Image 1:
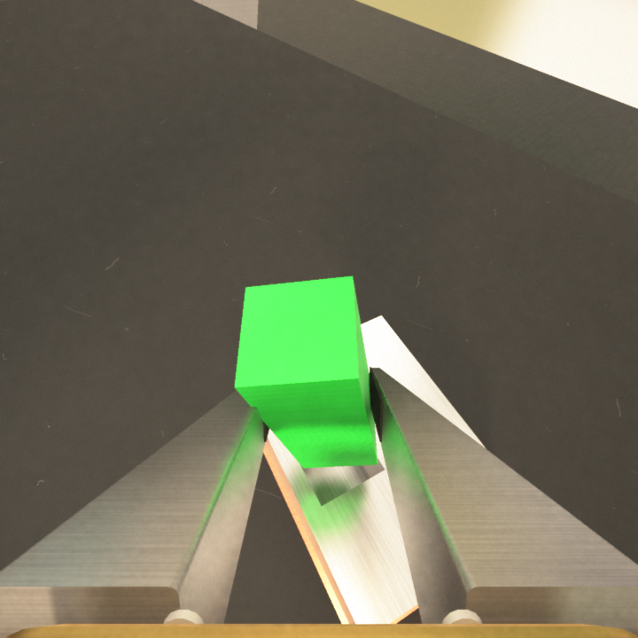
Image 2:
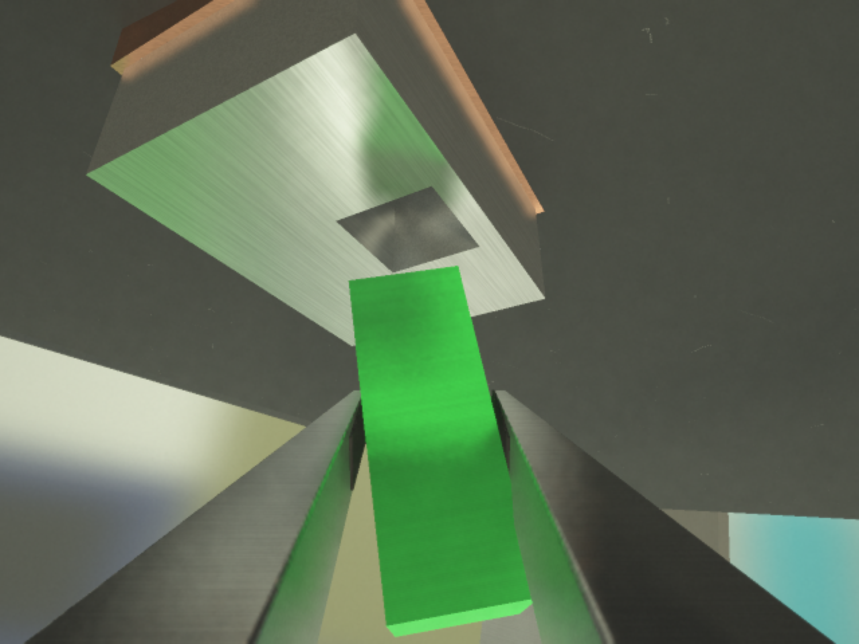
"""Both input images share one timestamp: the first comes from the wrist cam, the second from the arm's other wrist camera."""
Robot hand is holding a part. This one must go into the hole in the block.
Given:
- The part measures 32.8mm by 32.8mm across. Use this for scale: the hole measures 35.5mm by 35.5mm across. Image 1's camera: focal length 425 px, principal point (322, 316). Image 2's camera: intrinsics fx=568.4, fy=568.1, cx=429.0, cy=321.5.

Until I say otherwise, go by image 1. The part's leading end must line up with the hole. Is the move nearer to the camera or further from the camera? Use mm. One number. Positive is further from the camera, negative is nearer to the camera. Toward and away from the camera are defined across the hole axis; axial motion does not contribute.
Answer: -3

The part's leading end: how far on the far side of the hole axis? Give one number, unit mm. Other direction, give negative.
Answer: 3

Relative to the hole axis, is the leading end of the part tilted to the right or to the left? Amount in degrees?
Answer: right, 9°

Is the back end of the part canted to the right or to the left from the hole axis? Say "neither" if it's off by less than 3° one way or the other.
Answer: left

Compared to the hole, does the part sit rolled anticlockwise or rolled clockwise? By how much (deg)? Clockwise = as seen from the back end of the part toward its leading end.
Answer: clockwise, 28°

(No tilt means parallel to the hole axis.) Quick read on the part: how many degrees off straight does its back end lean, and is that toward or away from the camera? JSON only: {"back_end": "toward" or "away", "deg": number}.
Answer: {"back_end": "toward", "deg": 6}

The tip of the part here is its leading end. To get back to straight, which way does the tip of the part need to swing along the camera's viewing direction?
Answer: Toward the camera

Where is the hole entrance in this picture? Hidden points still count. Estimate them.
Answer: (335, 455)

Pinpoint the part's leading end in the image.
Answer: (339, 429)

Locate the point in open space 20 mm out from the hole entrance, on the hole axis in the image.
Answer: (336, 440)

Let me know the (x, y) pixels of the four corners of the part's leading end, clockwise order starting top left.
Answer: (304, 398), (372, 393), (378, 464), (303, 468)

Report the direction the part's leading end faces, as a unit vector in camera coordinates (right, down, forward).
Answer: [0.16, 0.53, 0.83]

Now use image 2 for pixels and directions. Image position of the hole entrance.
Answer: (410, 234)

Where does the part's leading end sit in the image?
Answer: (406, 304)

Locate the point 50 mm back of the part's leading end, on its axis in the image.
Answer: (431, 453)

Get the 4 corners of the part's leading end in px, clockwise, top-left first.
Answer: (348, 280), (458, 265), (454, 324), (360, 337)

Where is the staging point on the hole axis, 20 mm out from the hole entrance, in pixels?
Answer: (409, 285)

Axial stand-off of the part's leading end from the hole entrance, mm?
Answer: 25 mm

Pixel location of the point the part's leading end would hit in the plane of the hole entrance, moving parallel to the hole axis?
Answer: (407, 239)

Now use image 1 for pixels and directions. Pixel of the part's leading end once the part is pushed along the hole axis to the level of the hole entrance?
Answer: (337, 449)

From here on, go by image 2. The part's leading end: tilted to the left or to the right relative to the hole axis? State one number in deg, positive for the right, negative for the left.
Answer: -9
